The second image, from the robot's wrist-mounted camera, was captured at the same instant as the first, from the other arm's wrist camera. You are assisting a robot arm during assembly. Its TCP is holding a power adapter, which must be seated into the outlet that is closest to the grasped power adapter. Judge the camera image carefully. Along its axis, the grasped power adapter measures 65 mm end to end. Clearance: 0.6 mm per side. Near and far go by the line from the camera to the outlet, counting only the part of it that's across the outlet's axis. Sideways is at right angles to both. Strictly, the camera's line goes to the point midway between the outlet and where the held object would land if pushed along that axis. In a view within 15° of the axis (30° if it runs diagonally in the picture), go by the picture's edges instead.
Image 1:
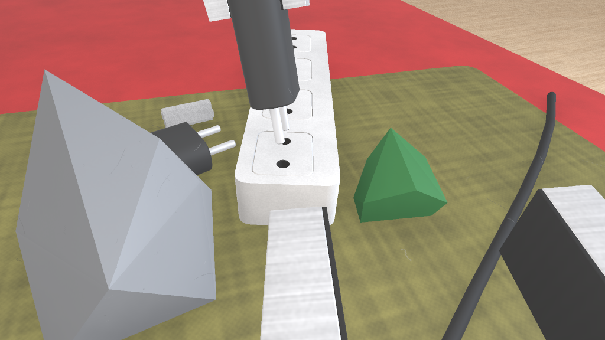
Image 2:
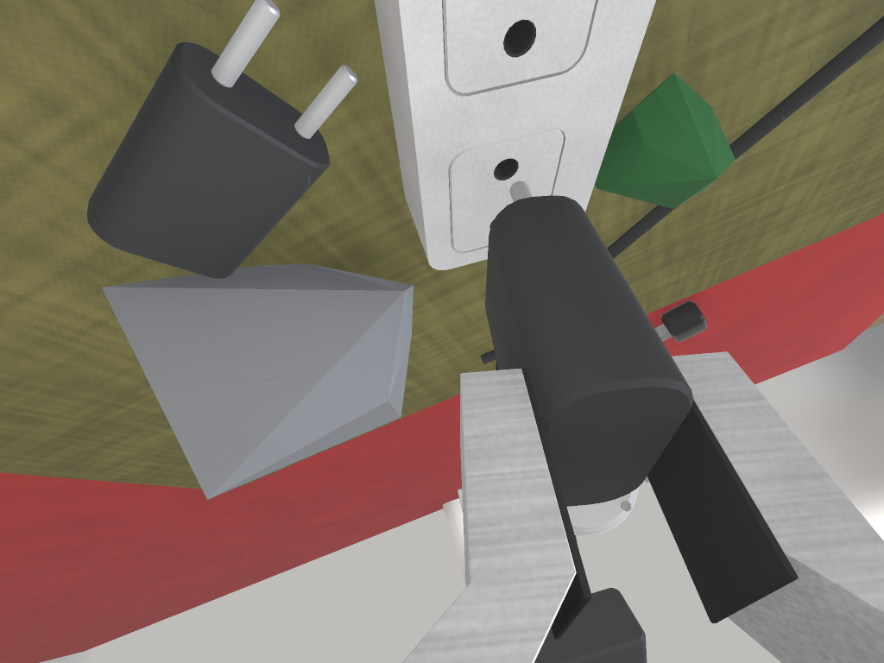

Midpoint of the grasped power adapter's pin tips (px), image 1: (283, 136)
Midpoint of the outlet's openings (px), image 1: (283, 152)
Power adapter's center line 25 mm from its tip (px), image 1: (274, 84)
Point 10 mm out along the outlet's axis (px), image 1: (284, 135)
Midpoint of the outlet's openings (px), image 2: (503, 198)
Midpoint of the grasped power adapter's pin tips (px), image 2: (514, 223)
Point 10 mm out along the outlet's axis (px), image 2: (517, 225)
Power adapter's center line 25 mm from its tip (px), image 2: (538, 286)
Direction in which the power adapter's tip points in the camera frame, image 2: [-0.08, -0.71, 0.70]
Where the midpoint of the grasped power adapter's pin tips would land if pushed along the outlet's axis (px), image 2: (501, 198)
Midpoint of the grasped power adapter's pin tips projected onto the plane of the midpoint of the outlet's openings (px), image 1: (283, 151)

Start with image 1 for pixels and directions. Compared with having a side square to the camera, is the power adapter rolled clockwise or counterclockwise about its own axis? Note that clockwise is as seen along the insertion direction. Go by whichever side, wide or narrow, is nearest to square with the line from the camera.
Clockwise

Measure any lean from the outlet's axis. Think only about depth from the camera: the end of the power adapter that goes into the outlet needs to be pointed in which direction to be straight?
Away from the camera

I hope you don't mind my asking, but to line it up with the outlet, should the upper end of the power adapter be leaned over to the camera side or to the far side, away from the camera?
Camera side

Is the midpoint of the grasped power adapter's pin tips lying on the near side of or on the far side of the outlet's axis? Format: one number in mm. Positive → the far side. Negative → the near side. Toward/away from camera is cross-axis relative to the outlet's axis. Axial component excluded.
0.4

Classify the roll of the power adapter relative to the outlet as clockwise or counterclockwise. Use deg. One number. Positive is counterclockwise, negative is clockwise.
-4

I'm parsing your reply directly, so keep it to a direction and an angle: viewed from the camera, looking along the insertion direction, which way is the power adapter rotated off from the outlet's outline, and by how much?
clockwise 4°

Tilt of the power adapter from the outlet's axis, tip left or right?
Right

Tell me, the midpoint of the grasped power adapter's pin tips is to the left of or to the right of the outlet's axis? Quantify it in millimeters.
0.4 mm left
